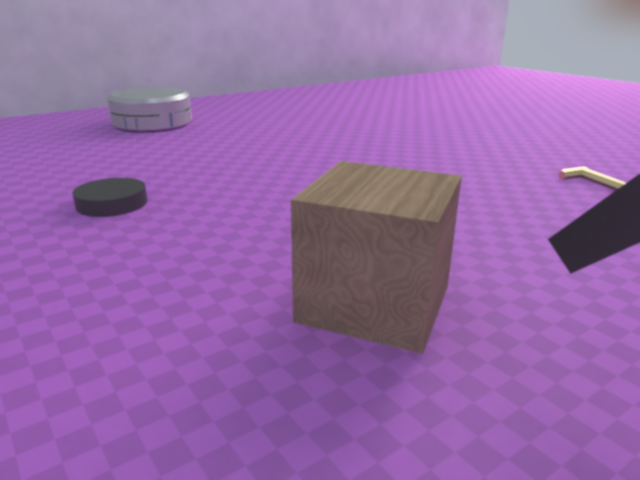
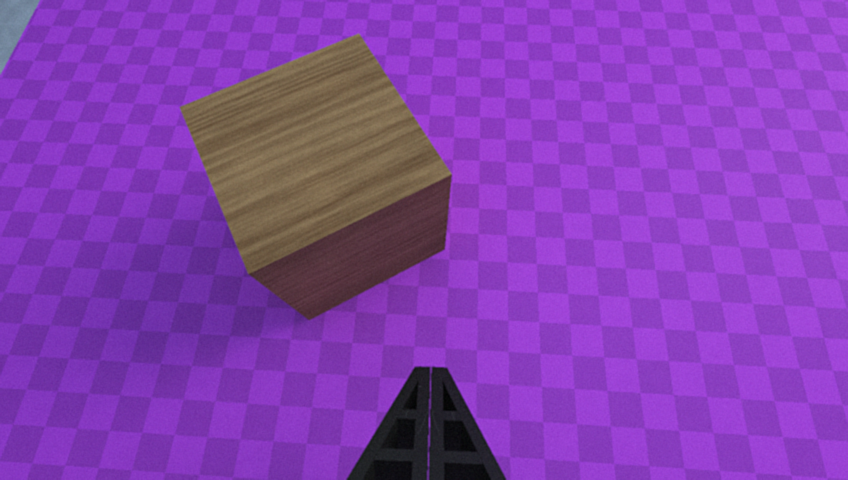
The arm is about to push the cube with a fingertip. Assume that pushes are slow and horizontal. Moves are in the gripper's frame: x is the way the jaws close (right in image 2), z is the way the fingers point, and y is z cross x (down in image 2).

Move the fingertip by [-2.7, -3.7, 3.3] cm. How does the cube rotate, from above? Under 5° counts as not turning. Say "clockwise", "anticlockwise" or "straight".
straight
